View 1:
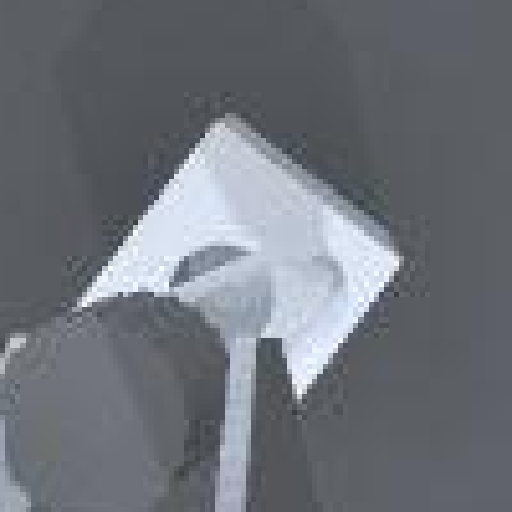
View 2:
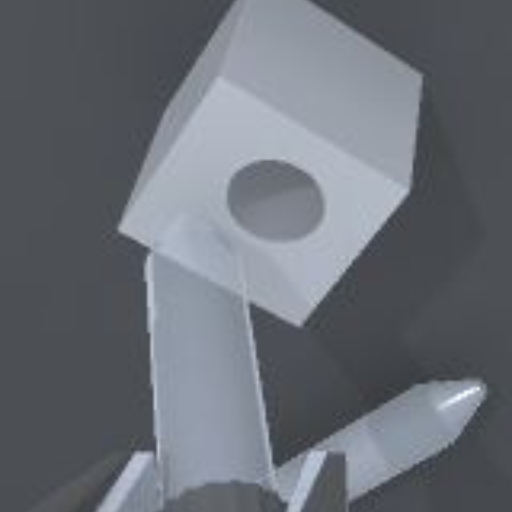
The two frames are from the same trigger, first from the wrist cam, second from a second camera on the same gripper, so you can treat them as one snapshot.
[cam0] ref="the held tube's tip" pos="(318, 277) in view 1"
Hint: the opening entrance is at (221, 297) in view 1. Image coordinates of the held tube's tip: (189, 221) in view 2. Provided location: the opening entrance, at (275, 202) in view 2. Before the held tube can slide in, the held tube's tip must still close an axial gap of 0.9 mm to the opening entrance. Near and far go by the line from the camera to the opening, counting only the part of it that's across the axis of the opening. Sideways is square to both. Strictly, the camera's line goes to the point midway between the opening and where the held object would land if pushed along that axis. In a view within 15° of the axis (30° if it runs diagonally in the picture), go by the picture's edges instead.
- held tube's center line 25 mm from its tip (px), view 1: (273, 306)
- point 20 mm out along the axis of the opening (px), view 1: (211, 322)
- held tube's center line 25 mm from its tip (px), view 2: (199, 314)
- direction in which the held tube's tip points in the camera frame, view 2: [-0.24, -0.64, 0.73]
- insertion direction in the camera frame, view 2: [0.00, -0.66, 0.75]
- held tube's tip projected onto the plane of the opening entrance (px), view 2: (190, 218)
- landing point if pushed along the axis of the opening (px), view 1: (318, 276)
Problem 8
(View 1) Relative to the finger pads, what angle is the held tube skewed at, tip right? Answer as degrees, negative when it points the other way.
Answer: 14
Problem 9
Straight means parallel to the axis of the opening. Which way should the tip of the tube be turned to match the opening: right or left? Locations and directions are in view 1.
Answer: Left
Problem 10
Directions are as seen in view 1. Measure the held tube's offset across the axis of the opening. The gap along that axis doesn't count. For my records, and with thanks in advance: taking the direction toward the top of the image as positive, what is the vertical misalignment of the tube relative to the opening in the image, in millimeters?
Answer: +3 mm
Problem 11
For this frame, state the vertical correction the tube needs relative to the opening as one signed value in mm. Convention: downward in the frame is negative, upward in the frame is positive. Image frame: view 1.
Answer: -3 mm
